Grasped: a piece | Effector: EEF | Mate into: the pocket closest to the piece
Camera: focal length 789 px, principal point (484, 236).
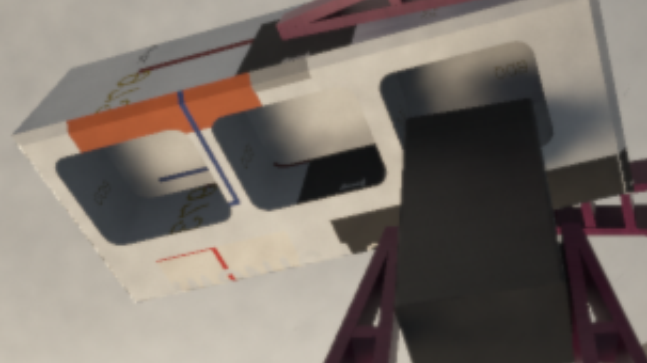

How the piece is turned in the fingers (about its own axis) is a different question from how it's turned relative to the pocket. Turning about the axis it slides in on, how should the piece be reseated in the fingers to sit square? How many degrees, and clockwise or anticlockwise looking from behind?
8.5 degrees clockwise

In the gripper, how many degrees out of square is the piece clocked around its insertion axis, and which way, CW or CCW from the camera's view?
8.5° CCW

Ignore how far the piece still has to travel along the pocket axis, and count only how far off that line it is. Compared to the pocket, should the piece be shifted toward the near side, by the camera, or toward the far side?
Toward the near side, 8.5 mm.

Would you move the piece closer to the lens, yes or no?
Yes

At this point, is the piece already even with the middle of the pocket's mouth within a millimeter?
yes

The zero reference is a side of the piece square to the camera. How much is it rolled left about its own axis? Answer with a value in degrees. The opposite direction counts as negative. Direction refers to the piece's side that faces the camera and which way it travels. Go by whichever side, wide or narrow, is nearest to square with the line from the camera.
6.3
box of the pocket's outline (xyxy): [373, 36, 557, 177]
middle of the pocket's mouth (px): (468, 111)
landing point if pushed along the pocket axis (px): (475, 144)

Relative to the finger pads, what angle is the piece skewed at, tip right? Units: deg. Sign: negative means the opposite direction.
-2.0

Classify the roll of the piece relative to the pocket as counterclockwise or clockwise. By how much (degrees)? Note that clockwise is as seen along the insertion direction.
5.9 degrees clockwise

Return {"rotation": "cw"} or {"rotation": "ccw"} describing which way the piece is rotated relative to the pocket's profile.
{"rotation": "cw"}
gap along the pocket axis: 0.9 mm
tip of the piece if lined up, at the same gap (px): (468, 113)
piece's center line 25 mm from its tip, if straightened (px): (475, 212)
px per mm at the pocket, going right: 4.5
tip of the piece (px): (475, 146)

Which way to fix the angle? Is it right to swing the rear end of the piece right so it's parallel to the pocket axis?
no

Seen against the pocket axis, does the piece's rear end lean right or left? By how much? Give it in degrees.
2.1 degrees right
